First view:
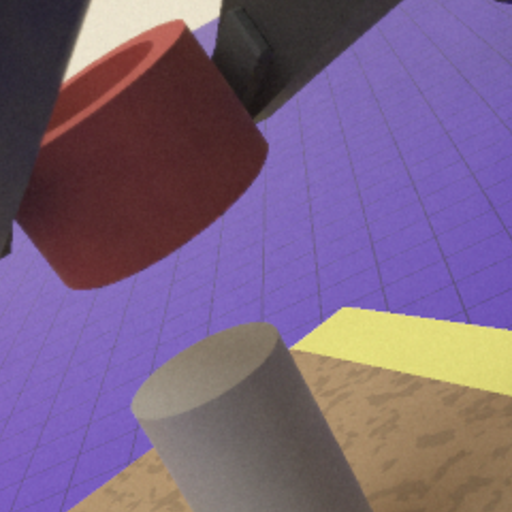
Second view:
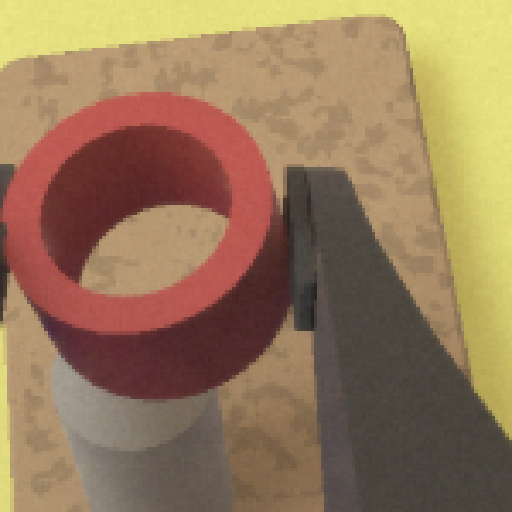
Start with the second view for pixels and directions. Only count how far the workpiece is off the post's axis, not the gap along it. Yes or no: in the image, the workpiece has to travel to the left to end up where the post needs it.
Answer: Yes
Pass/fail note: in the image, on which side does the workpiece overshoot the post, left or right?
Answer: Right
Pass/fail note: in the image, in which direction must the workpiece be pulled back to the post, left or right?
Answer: Left
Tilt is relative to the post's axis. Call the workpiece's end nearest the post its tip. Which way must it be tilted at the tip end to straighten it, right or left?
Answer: left
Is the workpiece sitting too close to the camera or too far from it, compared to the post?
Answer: Too far
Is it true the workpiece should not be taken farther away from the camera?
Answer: Yes
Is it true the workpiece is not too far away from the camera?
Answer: No
